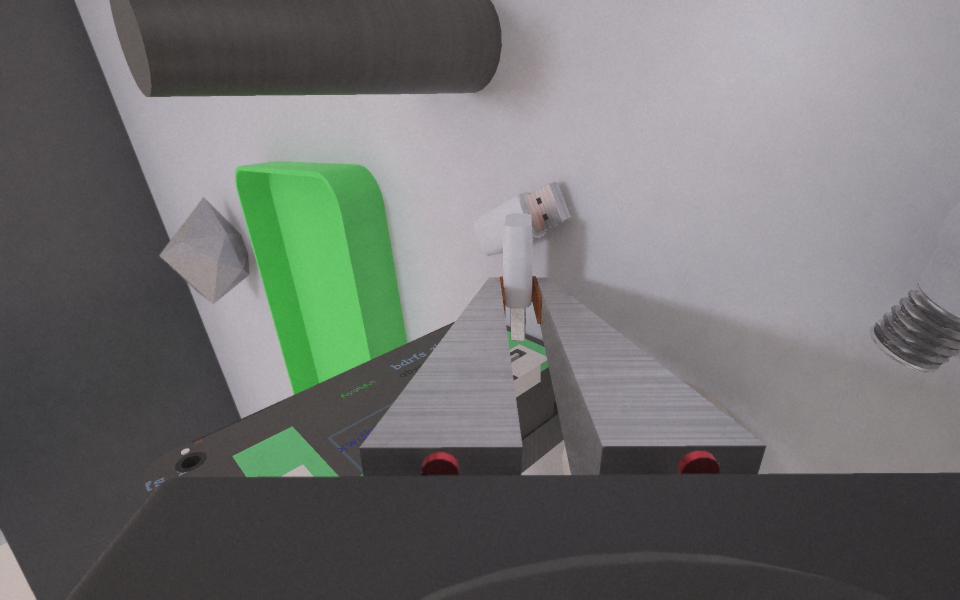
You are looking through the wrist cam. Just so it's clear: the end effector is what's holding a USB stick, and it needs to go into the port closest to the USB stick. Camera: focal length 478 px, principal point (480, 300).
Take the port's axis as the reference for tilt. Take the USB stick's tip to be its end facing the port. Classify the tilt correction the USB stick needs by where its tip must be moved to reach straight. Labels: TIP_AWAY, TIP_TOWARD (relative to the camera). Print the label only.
TIP_TOWARD
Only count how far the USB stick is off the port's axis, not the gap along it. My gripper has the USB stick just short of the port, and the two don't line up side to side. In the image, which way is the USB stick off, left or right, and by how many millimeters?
Right, 3.0 mm
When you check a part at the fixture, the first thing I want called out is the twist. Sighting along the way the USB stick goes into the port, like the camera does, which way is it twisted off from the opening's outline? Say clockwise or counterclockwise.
counterclockwise
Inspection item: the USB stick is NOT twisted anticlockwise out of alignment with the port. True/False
False
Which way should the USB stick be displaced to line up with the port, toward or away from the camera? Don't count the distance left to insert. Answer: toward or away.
away
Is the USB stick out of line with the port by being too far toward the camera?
Yes
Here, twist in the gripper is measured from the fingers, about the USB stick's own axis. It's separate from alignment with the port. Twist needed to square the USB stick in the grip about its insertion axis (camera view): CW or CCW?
CCW
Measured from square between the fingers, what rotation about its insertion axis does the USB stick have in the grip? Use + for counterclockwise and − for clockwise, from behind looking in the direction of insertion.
-7°
